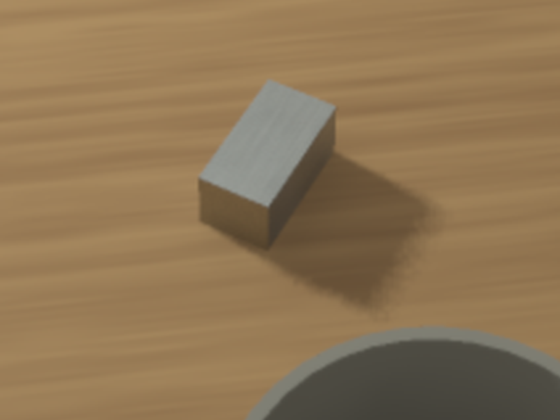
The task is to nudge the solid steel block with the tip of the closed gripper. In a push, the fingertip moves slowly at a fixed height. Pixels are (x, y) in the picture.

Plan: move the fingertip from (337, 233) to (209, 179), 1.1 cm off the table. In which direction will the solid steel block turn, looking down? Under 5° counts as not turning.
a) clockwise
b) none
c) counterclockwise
a
